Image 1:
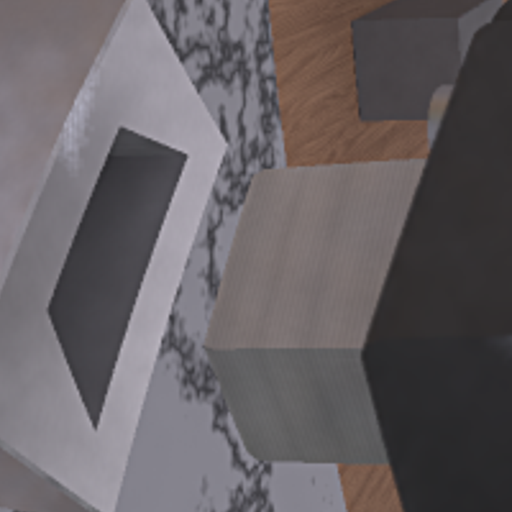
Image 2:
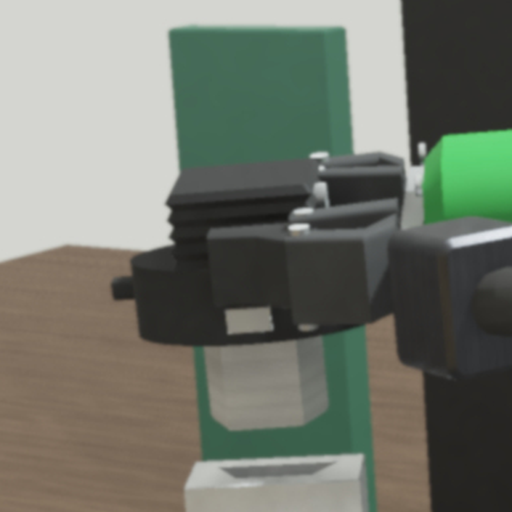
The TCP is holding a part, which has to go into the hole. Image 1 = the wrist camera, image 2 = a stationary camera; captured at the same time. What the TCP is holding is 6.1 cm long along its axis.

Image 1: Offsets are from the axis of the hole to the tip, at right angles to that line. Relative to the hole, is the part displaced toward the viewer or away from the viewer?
Away from the viewer
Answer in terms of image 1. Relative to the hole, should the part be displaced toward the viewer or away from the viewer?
Toward the viewer
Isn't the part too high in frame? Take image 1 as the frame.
No
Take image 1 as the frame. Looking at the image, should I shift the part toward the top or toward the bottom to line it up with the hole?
Shift it toward the top of the image.
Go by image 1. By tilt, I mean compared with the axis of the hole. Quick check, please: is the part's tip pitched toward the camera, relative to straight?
No
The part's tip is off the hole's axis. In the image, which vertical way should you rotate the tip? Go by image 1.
Up
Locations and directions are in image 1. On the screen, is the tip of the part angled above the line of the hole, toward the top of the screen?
No
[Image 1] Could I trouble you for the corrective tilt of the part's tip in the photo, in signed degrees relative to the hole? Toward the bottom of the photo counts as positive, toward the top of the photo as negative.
-3°
